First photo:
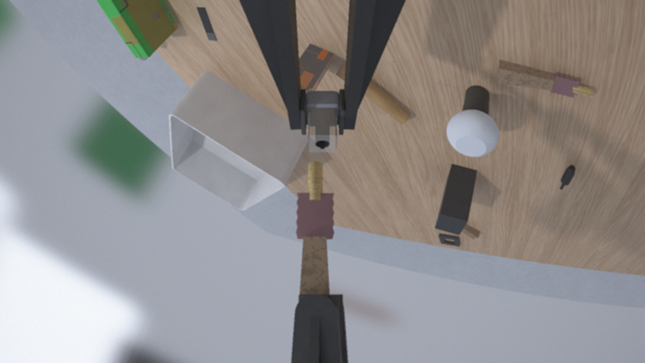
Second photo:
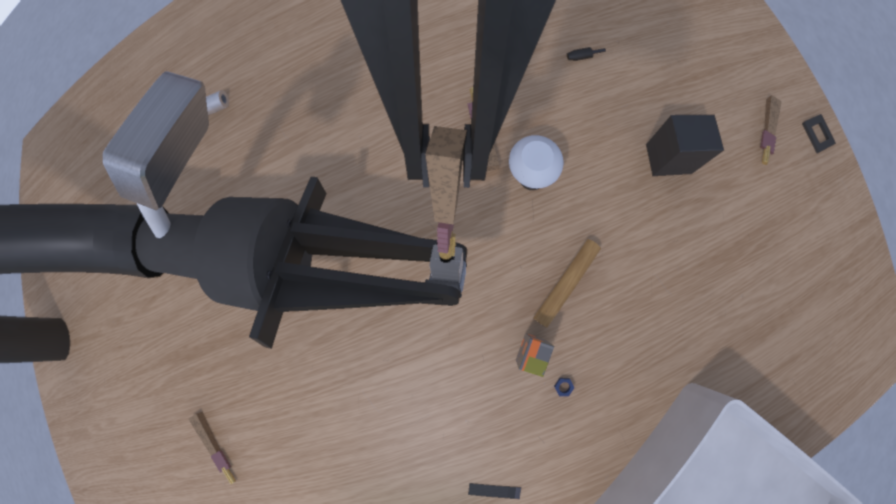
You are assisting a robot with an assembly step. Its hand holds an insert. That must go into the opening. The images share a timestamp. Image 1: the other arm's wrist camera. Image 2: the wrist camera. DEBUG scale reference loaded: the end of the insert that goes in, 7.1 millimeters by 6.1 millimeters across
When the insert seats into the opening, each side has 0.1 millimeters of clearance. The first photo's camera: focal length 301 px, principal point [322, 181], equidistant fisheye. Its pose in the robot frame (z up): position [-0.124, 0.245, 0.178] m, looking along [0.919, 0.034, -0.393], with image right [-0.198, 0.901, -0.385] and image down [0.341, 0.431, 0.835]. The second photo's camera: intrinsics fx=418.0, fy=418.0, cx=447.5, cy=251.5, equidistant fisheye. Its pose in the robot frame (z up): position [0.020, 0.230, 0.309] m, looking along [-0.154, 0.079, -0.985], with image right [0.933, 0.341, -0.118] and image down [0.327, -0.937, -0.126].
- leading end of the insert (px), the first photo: [315, 164]
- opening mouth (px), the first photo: [322, 144]
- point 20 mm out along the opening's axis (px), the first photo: [322, 186]
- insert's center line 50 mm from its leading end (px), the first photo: [314, 285]
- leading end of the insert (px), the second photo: [445, 253]
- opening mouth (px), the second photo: [446, 257]
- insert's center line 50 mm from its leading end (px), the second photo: [446, 184]
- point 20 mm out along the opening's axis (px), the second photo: [443, 235]
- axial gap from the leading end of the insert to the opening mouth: 9 mm
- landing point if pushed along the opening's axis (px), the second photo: [446, 262]
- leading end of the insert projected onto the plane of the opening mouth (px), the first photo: [315, 145]
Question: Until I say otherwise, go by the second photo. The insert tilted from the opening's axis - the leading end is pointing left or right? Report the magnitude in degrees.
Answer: left, 3 deg
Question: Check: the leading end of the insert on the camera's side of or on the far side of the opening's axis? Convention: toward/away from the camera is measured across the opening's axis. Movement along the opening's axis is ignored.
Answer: camera's side
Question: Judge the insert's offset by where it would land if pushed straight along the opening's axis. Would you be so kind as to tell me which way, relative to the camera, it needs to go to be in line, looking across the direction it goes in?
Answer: Away from the camera
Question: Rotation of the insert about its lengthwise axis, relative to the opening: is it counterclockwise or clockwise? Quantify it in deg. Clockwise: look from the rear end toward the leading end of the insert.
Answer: clockwise, 1 deg
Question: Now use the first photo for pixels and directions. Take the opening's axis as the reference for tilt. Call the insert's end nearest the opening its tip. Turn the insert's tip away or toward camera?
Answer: away
